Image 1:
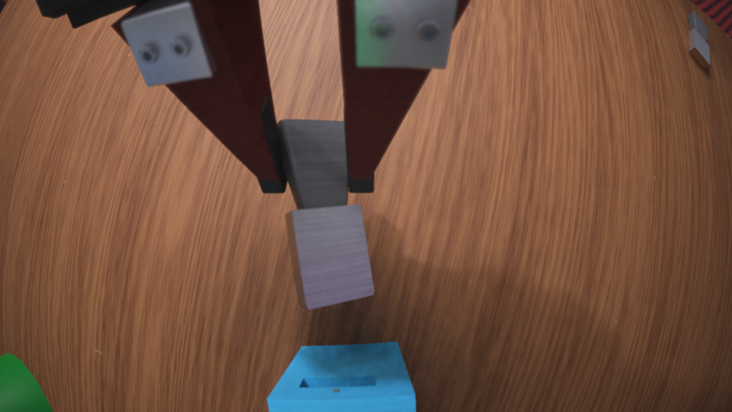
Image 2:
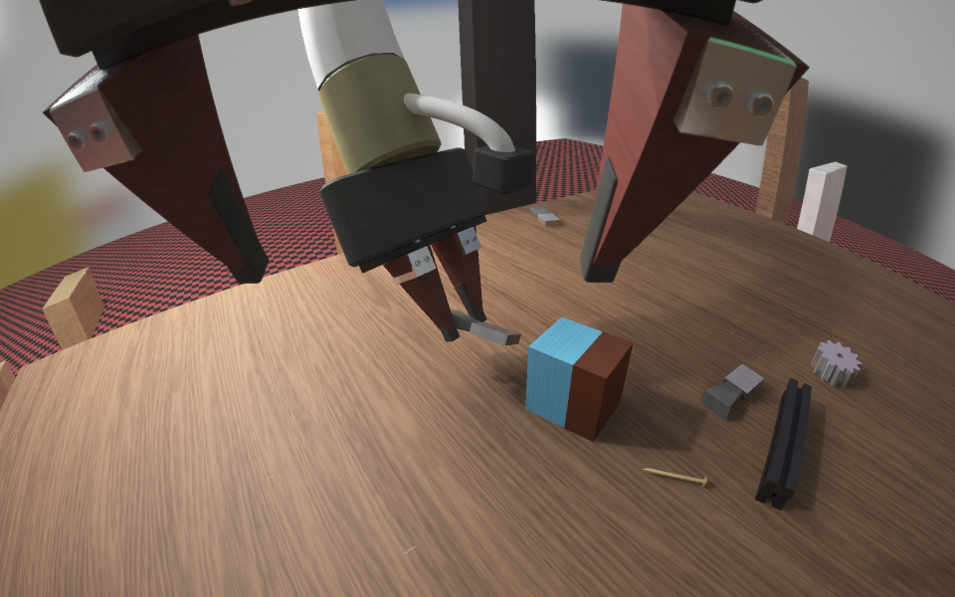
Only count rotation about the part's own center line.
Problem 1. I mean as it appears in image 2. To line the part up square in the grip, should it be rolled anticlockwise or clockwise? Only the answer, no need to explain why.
Anticlockwise
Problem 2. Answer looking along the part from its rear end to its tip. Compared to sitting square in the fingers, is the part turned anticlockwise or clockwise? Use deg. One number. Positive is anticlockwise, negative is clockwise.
30
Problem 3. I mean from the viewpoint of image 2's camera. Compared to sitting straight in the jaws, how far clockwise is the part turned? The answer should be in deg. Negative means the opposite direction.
30
